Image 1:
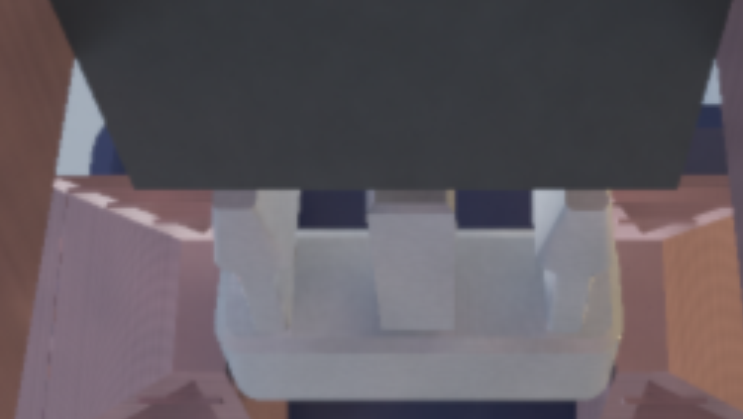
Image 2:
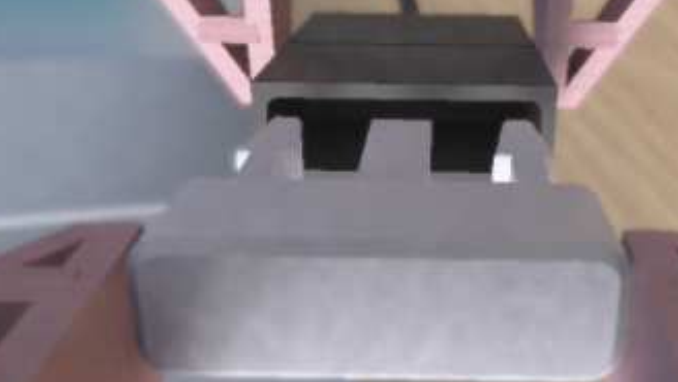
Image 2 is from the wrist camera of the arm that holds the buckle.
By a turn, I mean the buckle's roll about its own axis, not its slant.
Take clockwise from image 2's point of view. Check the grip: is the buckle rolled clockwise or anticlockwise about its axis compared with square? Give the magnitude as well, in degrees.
0°
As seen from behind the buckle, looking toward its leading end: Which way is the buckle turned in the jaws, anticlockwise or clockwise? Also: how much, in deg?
0°
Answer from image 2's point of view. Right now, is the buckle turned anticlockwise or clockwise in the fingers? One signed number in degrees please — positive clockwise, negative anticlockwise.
0
